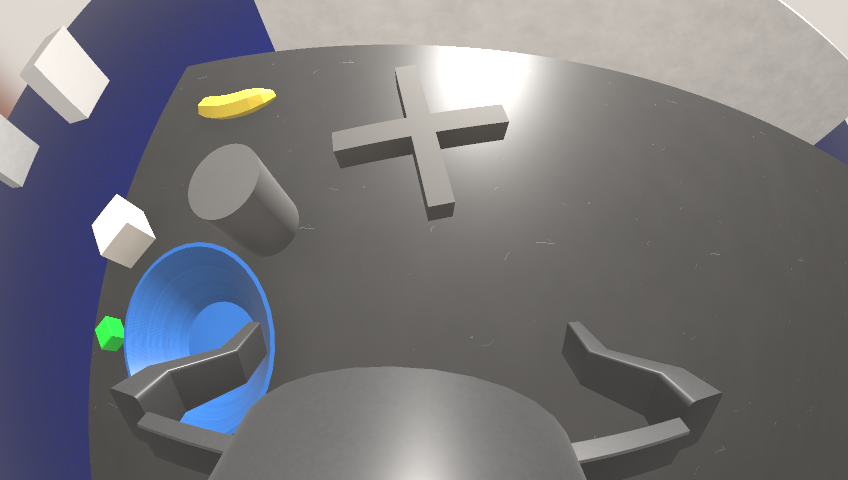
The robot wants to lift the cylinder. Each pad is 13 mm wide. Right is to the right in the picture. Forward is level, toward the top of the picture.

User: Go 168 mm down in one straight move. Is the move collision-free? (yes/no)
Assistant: no
